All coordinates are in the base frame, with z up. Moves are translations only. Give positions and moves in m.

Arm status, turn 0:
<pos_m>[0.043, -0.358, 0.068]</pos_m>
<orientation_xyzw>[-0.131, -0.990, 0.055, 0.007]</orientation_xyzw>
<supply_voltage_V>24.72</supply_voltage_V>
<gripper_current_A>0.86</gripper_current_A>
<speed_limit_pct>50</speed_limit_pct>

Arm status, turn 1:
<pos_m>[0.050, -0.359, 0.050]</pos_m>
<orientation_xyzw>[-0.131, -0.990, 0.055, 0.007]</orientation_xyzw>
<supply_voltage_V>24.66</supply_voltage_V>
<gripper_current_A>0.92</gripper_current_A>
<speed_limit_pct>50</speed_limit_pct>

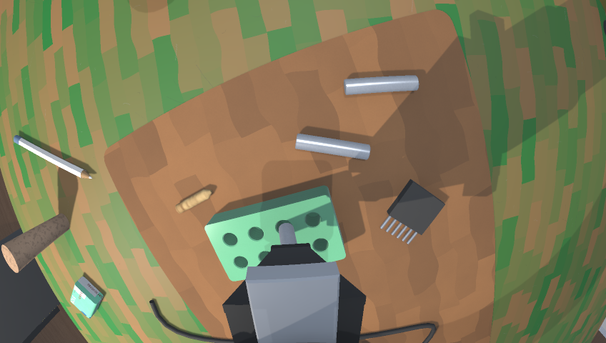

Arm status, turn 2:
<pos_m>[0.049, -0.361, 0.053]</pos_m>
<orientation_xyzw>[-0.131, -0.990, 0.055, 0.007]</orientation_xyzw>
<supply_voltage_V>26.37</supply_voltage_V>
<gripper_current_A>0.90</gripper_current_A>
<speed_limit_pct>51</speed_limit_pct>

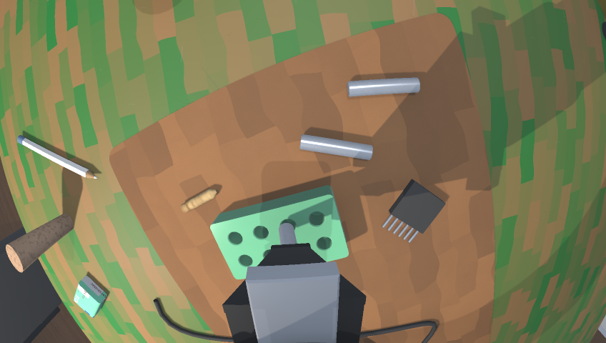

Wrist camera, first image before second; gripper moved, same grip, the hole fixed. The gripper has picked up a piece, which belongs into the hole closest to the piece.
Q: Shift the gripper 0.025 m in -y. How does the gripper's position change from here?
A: [0.000, -0.025, 0.000]
